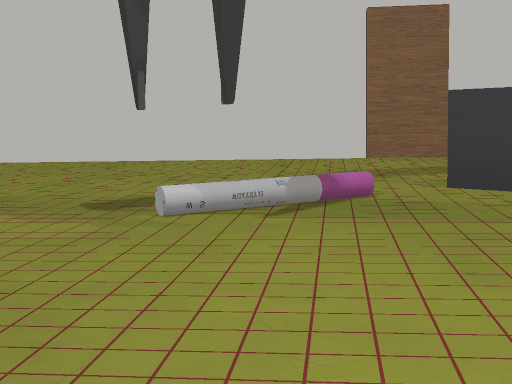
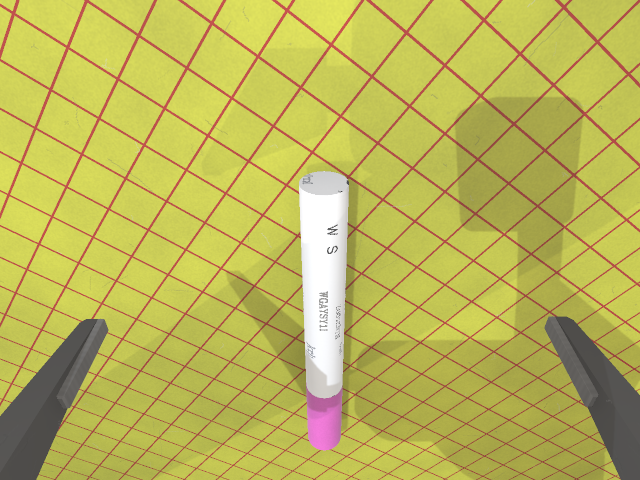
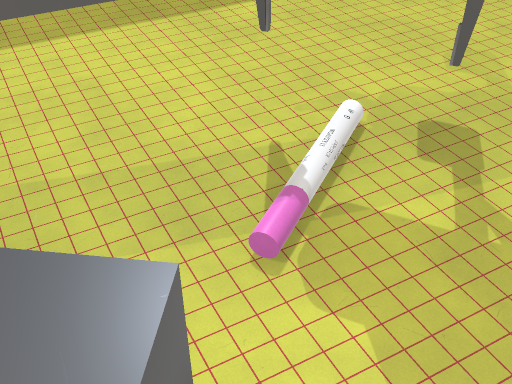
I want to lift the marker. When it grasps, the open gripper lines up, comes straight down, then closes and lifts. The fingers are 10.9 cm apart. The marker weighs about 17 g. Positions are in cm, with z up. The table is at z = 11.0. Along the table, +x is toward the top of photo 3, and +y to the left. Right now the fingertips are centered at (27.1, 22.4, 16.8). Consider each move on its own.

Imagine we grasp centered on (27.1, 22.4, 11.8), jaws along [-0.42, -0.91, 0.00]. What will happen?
It's held firmly, and lifts cleanly.

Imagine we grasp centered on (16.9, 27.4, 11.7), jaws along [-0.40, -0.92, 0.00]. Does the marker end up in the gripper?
Yes.

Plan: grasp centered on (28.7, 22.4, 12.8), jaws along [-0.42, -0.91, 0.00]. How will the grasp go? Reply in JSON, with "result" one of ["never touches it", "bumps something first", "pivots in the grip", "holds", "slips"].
{"result": "never touches it"}

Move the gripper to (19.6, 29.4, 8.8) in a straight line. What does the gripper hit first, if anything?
The table

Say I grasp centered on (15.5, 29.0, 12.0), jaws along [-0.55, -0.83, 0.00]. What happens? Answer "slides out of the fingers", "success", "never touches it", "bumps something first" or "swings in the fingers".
never touches it

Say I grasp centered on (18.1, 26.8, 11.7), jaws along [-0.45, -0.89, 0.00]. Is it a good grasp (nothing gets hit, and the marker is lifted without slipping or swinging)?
Yes

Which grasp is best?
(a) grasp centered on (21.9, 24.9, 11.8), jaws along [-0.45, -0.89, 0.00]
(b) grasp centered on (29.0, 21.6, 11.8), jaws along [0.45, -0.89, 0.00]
(a)

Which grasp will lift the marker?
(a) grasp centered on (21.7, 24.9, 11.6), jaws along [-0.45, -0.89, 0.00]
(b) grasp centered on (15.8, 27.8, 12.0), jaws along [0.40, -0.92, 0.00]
(a)
